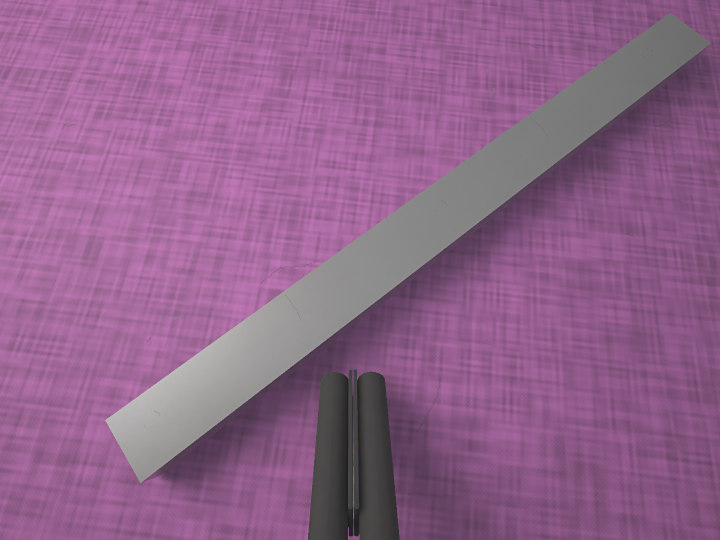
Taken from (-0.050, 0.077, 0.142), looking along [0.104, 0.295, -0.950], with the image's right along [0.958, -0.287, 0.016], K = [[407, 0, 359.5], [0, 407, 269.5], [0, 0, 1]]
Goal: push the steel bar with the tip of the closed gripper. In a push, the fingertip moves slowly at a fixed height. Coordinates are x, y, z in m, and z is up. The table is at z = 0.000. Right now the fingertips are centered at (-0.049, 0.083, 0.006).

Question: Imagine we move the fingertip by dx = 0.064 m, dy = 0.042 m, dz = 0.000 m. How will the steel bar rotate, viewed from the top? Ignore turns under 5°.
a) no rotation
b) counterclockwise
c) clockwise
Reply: a
